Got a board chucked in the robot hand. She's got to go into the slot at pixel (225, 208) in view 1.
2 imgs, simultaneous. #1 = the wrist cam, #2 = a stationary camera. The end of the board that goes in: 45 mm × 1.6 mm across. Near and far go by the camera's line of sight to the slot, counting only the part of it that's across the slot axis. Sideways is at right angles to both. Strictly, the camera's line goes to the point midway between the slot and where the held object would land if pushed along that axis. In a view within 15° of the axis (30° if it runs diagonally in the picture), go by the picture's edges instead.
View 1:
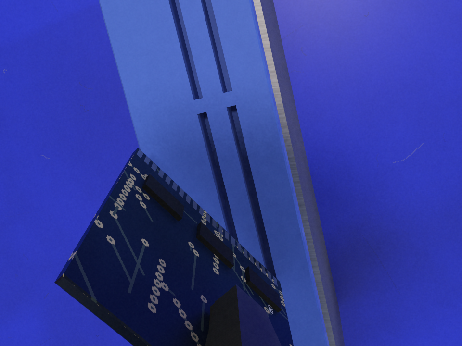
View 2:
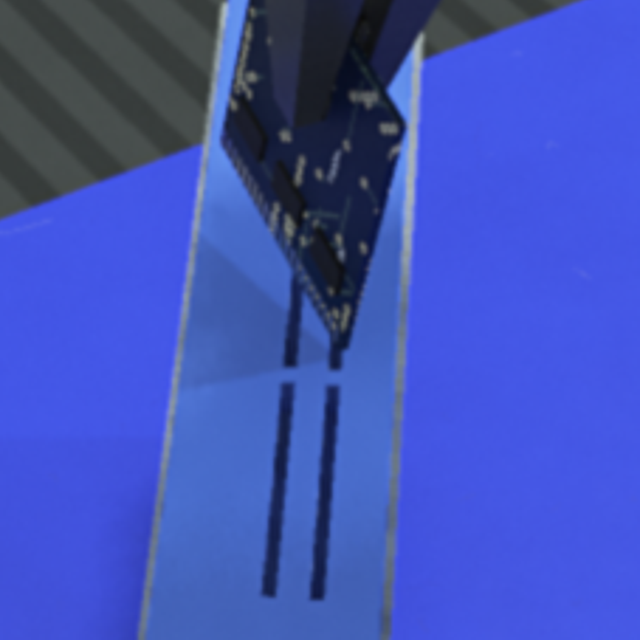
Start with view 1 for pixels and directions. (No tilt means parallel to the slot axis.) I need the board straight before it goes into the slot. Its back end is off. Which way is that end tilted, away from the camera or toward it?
Away from the camera.
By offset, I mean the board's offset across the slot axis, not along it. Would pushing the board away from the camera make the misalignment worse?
Yes
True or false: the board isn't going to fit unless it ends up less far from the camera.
True
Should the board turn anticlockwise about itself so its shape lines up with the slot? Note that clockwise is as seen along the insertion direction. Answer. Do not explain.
No
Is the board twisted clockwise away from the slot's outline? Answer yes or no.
No
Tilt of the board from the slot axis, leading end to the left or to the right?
Left
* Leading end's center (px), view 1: (210, 220)
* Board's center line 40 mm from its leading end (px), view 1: (204, 337)
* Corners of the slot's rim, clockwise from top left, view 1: (197, 114), (206, 112), (252, 297), (243, 298)
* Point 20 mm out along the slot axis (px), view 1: (209, 238)
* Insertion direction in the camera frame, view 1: [0.14, -0.21, 0.97]
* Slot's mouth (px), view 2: (298, 272)
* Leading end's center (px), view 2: (282, 244)
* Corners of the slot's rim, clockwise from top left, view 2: (300, 182), (313, 183), (296, 368), (282, 367)
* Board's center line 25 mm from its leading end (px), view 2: (307, 135)
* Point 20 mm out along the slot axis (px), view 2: (303, 171)
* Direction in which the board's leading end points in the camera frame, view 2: [-0.17, 0.63, 0.76]
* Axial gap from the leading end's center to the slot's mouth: 5.7 mm
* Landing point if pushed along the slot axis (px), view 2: (280, 272)
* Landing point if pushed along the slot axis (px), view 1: (214, 212)
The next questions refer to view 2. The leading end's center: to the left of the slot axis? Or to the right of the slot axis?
Left
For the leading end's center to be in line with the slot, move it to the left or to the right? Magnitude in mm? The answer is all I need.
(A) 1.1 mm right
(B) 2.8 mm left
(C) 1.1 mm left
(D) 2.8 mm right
D
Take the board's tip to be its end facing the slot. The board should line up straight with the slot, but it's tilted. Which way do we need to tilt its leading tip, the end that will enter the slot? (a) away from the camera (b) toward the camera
b
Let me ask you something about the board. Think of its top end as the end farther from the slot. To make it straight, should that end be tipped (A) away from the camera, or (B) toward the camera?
A
